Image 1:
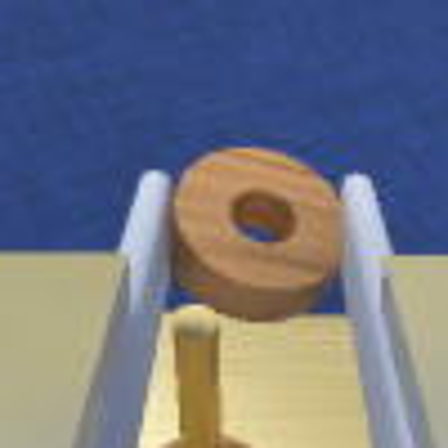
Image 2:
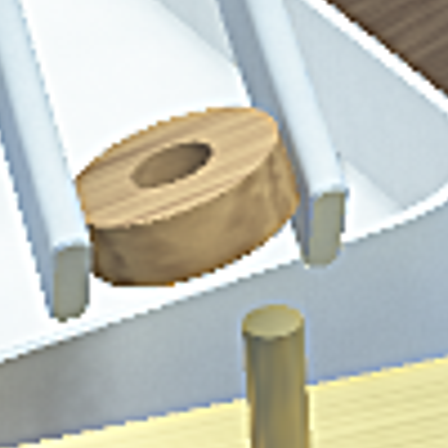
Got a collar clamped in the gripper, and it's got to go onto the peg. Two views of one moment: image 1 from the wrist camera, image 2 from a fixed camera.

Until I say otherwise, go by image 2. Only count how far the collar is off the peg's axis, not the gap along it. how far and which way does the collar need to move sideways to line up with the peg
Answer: 8.1 mm right
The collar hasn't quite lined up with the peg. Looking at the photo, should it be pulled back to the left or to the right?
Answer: It should be pulled back to the right.
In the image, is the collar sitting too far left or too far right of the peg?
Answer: Left
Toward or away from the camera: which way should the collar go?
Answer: Away from the camera
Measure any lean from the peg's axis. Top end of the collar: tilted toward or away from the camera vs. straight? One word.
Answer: away
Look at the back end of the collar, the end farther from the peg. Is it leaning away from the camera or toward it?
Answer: Away
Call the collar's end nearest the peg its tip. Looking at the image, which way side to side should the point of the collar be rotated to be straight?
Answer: Left
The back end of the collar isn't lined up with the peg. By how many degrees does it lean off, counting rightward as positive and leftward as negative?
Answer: -15°
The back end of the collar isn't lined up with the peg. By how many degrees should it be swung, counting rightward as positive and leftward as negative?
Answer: +15°
